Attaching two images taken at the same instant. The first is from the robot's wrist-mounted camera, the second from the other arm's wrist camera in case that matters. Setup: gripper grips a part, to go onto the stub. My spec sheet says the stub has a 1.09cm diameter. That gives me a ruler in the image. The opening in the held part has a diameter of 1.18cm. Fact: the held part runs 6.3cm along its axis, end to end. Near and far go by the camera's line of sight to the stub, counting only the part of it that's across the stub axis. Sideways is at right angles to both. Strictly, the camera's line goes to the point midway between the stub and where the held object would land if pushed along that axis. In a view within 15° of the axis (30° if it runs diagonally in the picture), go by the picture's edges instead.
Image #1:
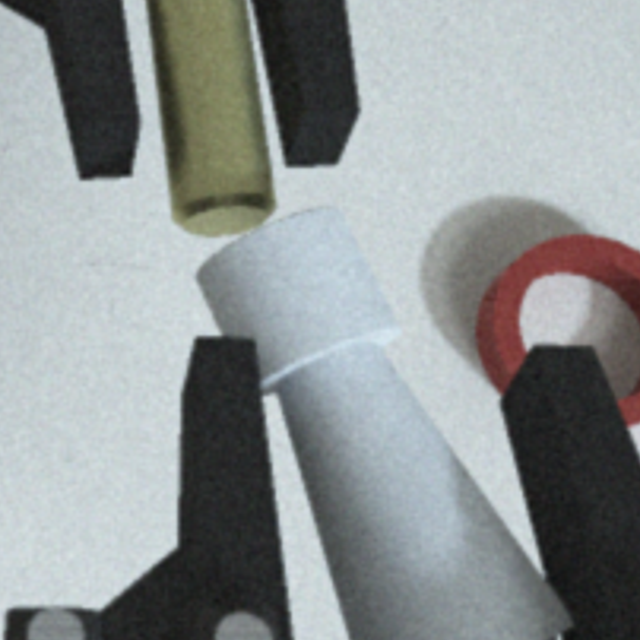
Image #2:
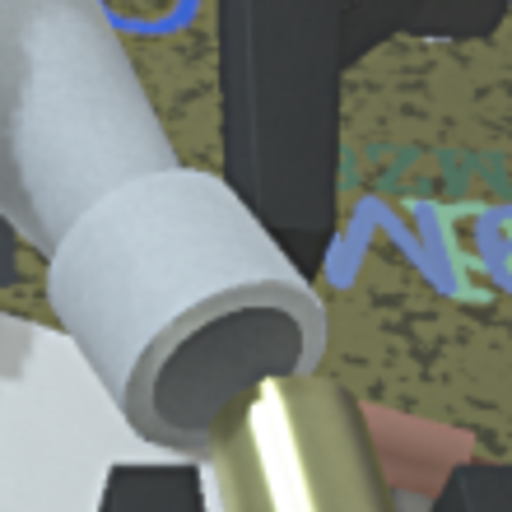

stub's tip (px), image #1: (225, 222)
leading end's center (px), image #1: (266, 244)
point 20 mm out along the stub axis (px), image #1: (251, 410)
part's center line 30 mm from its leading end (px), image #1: (401, 522)
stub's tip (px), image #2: (281, 420)
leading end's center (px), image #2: (227, 370)
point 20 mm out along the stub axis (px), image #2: (229, 240)
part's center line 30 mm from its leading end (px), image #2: (55, 132)
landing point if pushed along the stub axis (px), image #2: (236, 402)
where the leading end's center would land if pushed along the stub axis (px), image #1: (262, 214)

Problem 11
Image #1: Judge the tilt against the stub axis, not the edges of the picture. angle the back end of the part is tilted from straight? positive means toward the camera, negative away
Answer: -4°

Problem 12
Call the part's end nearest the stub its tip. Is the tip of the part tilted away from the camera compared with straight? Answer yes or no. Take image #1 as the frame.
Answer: no

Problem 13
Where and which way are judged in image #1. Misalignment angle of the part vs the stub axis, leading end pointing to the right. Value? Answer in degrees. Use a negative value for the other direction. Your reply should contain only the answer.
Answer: -17

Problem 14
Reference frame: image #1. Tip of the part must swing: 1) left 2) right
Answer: 2

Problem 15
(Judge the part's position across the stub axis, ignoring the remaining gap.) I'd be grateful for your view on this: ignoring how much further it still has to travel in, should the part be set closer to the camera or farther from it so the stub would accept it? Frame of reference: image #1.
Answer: farther

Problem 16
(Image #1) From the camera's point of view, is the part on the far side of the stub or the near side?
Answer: The near side

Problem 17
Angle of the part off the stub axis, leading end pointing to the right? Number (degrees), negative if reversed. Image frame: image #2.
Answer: 16

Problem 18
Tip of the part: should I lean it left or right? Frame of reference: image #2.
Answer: Left.

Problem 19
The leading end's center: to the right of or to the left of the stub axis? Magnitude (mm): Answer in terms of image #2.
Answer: left, 2.6 mm

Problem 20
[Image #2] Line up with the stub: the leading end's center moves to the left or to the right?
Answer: right
